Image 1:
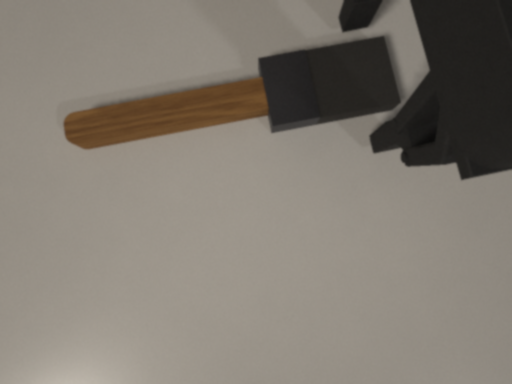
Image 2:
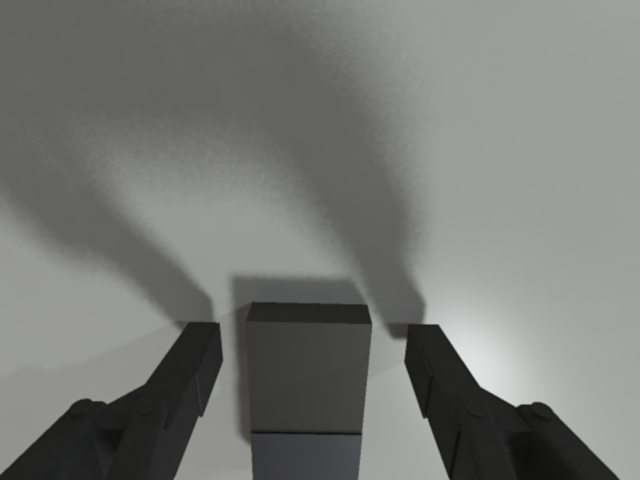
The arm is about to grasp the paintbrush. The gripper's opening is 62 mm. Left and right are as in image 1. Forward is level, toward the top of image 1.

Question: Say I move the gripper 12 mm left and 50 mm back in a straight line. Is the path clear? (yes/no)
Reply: no
